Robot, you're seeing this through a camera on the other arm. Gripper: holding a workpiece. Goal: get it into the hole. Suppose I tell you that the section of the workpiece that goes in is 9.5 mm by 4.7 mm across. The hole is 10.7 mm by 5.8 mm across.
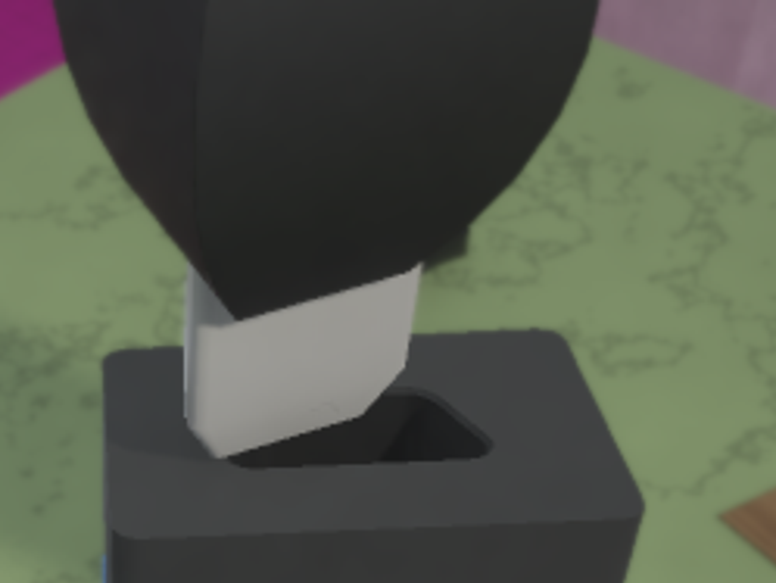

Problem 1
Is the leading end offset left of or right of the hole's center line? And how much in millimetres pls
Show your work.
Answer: Leading end at x=272, y=413, hole at x=351, y=425
Gap along the axis ≈ 0.9 mm
Pushed straight in, it lands at x=270, y=432
Its miss has a component of 79.8 px left
Scale that way ≈ 23.96 px/mm
Offset = 79.8 / 23.96 = 3.3 mm
Final answer: Left, 3.3 mm
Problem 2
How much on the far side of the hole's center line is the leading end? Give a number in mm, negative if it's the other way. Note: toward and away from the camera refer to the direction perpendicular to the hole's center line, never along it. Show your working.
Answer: Leading end at x=272, y=413, hole at x=351, y=425
Gap along the axis ≈ 0.9 mm
Pushed straight in, it lands at x=270, y=432
Its miss has a component of 9.8 px closer to the camera
Scale that way ≈ 12.02 px/mm
Offset = 9.8 / 12.02 = 0.8 mm
Final answer: -0.8
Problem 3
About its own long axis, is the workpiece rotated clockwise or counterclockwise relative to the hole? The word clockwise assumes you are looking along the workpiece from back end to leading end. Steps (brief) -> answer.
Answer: Across its leading end, its midline runs from x=198, y=435 to x=345, y=391
Matched to the hole, that would run from x=191, y=417 to x=354, y=408
So it's rolled about 21° counterclockwise
Final answer: Counterclockwise
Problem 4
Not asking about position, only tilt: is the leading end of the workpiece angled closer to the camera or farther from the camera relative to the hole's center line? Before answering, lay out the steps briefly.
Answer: If it were straight, the workpiece would be seen about 62° from end-on
It's seen about 53° from end-on
Its back end leans 62 - 53 = 9° closer to the camera, so its leading end points farther from the camera
Final answer: Farther
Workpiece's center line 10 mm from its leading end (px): x=292, y=184
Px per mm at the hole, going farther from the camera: 12.0
